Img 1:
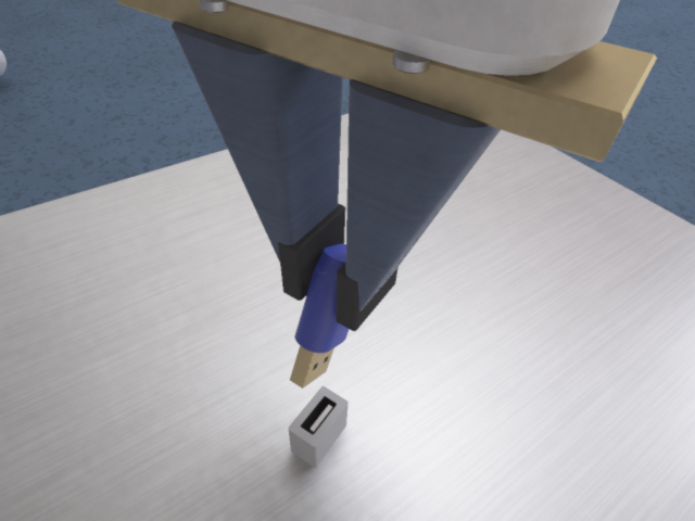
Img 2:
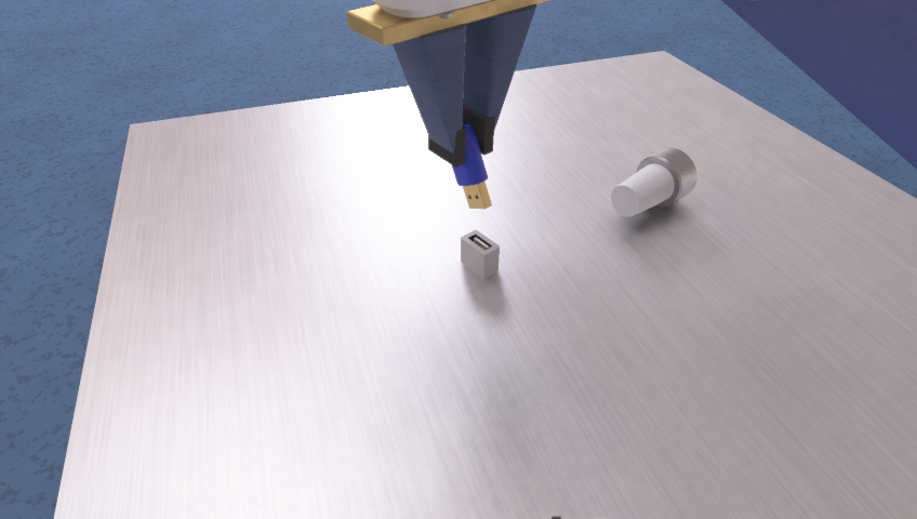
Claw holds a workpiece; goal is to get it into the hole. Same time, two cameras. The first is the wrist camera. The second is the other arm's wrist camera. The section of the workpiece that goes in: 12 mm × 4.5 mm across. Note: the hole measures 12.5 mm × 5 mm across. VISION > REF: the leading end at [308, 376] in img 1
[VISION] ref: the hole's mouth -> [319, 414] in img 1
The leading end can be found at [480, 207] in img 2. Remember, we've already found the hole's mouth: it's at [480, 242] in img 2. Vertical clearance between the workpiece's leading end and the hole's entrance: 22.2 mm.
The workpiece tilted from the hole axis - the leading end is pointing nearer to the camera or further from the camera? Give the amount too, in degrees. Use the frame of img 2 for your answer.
Nearer, 21°
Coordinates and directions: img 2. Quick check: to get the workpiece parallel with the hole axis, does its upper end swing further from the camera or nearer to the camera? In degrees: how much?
Nearer, 21°
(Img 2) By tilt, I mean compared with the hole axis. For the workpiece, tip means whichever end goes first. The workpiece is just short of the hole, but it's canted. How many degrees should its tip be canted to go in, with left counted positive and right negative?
+18°
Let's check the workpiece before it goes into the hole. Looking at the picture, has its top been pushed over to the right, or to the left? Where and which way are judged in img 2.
Left
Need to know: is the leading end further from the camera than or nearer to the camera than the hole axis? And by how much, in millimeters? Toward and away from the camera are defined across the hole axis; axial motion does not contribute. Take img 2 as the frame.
Nearer, 2.7 mm
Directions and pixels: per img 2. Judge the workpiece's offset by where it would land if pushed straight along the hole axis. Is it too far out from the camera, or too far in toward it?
Too far in toward the camera, 2.7 mm.
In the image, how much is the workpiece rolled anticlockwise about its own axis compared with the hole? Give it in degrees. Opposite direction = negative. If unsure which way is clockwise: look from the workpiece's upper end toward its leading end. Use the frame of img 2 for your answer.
0
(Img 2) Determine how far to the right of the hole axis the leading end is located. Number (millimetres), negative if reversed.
-0.3
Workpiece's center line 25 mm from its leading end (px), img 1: [334, 294]
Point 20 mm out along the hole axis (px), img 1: [318, 379]
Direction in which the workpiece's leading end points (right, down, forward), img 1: [-0.30, 0.89, 0.36]
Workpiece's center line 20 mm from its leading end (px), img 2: [467, 164]
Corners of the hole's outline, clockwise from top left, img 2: [467, 237], [475, 233], [492, 246], [484, 250]
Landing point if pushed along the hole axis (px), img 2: [479, 245]
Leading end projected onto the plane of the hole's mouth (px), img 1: [310, 415]
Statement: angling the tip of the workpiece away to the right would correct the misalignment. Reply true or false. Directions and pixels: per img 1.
true
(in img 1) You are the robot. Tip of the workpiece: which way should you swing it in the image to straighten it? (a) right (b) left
a
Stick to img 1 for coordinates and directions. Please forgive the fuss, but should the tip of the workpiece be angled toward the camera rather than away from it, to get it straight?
No
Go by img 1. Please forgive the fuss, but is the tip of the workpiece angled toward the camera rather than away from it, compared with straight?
Yes
